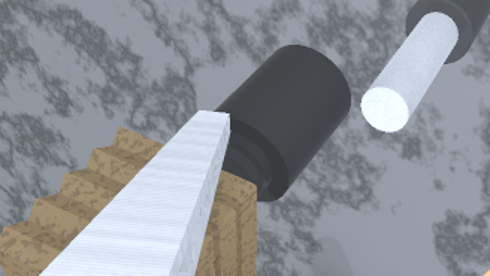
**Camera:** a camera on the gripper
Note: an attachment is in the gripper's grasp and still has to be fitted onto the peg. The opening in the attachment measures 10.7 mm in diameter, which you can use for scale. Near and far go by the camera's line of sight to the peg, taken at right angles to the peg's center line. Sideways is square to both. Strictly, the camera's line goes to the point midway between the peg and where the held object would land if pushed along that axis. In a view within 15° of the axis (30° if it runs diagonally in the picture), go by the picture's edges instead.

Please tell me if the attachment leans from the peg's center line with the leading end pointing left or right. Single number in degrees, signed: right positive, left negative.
0.8
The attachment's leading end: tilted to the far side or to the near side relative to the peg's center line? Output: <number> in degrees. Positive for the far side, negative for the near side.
-7.6
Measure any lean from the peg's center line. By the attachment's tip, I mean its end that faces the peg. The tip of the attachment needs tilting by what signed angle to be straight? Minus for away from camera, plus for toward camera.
-7.6°
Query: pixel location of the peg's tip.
[384, 109]
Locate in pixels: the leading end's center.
[309, 86]
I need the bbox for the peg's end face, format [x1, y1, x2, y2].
[361, 87, 408, 131]
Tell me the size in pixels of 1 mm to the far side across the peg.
4.2
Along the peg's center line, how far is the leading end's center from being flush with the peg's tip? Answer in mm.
3.2 mm
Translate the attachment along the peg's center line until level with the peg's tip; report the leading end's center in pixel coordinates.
[316, 78]
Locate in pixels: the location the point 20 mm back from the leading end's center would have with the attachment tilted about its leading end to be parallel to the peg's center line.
[263, 138]
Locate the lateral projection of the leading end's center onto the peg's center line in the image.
[379, 117]
